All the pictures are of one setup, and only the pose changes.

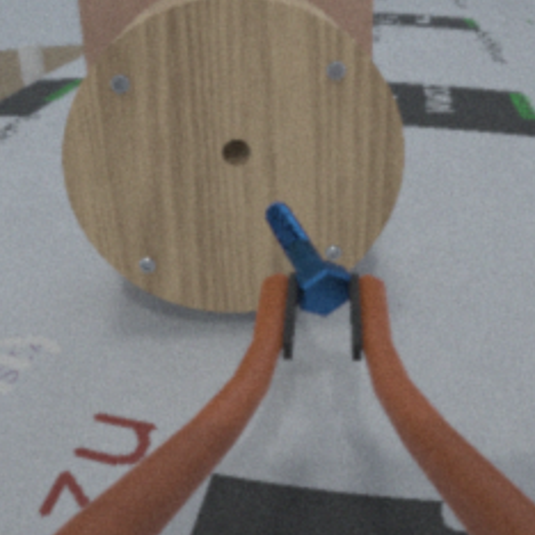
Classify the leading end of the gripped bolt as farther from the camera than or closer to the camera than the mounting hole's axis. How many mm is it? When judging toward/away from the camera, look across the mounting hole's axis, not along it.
farther, 9 mm

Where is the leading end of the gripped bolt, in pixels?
[277, 213]

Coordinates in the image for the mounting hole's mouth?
[236, 152]

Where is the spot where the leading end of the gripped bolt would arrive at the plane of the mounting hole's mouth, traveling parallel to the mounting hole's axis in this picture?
[272, 184]

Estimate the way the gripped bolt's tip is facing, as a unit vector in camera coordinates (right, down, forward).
[-0.29, -0.47, 0.83]

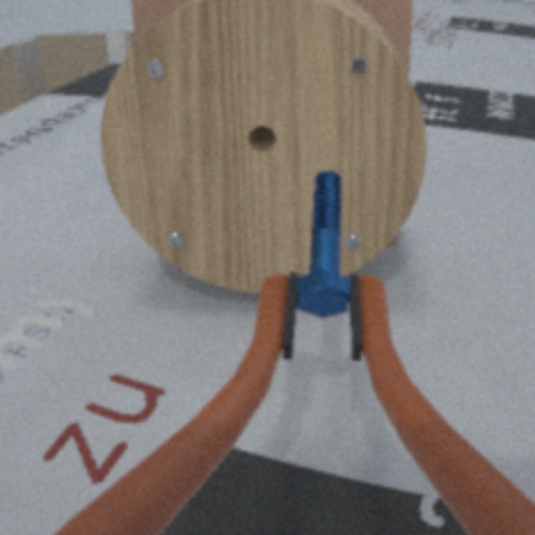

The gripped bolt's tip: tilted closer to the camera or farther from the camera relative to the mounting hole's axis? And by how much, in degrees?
closer, 18 degrees

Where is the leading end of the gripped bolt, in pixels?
[328, 179]

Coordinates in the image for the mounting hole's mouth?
[262, 138]

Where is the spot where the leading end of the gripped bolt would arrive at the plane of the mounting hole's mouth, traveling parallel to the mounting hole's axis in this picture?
[328, 141]

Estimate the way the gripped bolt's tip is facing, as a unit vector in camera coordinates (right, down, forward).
[0.08, -0.75, 0.66]

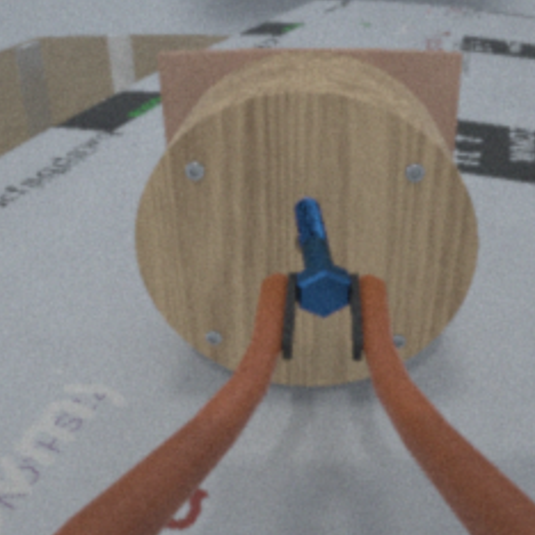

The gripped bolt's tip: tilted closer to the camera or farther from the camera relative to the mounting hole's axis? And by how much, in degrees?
closer, 1 degree

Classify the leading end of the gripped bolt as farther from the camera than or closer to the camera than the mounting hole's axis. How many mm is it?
closer, 11 mm

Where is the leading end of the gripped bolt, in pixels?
[307, 208]

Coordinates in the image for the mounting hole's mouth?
[308, 244]

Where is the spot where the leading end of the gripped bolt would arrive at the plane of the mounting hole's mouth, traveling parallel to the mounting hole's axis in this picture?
[307, 202]

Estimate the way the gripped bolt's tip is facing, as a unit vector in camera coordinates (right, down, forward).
[-0.07, -0.51, 0.85]

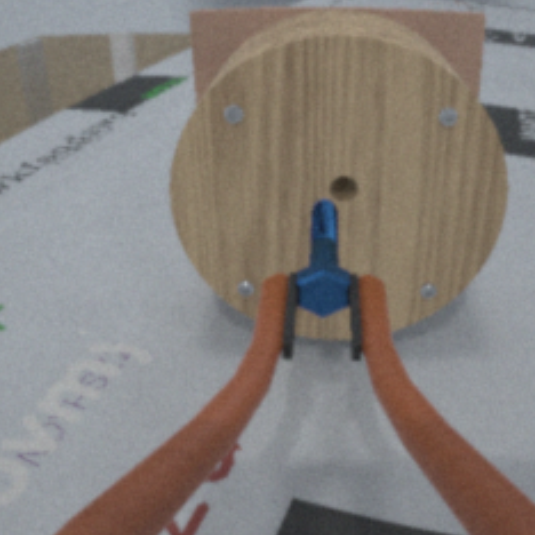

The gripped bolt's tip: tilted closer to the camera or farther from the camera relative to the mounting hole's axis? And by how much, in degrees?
0 degrees

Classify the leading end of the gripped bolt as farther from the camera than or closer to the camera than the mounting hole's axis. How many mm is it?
0 mm

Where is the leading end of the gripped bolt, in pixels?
[324, 210]

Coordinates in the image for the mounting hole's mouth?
[344, 189]

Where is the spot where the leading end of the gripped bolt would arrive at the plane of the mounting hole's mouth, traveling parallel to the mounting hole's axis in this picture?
[324, 188]

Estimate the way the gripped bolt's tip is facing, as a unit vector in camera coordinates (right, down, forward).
[0.06, -0.50, 0.86]

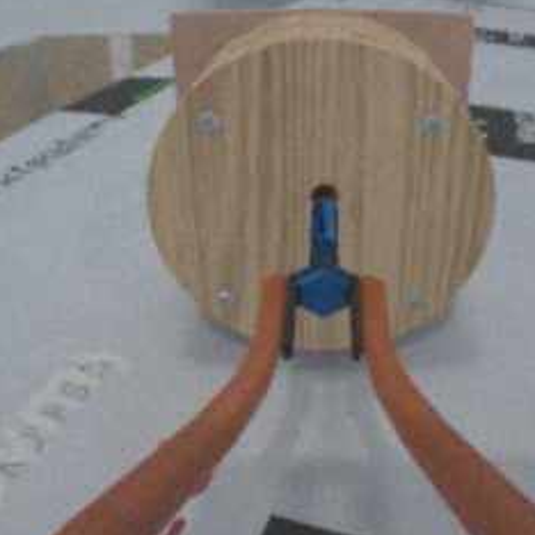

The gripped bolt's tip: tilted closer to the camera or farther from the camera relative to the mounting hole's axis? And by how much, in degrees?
0 degrees

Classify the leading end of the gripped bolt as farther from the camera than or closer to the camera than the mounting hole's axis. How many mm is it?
0 mm

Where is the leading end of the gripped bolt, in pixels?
[324, 210]

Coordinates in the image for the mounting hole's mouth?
[324, 197]

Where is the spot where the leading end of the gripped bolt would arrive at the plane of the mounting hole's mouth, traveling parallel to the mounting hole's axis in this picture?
[324, 197]

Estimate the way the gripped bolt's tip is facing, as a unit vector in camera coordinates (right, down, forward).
[0.06, -0.50, 0.86]

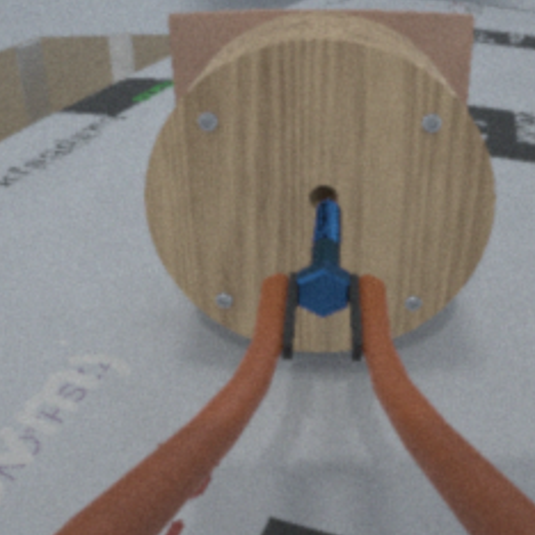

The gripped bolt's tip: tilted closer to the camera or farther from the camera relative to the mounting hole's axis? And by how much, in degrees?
farther, 1 degree

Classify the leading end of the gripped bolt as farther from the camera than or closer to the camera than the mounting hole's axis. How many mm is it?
0 mm

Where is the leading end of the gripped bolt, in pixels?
[328, 211]

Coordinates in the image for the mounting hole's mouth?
[323, 198]

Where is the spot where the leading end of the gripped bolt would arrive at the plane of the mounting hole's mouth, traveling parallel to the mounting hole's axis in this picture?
[328, 200]

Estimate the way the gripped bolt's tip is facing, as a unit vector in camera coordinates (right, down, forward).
[0.09, -0.49, 0.87]

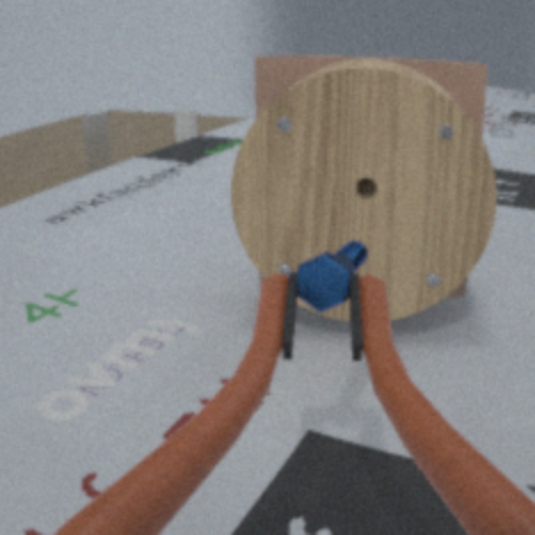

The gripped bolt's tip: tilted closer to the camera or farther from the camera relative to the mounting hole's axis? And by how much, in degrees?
farther, 12 degrees

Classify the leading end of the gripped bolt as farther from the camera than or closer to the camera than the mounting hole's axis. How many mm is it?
0 mm

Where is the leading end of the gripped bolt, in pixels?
[355, 252]

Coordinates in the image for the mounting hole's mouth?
[366, 188]

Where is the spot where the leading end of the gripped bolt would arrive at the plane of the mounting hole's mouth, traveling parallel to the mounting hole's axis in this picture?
[365, 188]

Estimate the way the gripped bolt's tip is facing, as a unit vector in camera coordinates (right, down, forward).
[0.31, -0.13, 0.94]

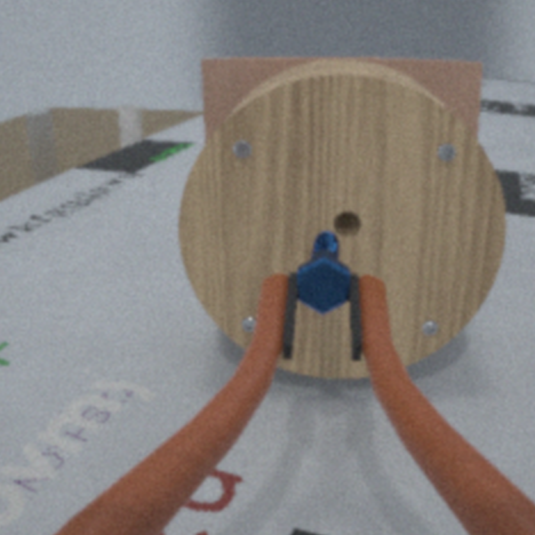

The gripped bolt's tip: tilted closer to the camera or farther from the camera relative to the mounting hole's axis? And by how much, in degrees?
farther, 9 degrees

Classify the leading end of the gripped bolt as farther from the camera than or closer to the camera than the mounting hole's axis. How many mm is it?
closer, 1 mm

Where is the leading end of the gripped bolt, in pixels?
[326, 243]

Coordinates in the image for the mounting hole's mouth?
[347, 224]

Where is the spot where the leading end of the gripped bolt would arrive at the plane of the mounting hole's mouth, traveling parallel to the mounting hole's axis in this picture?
[327, 222]

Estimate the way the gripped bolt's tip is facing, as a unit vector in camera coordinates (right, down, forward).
[0.09, -0.22, 0.97]
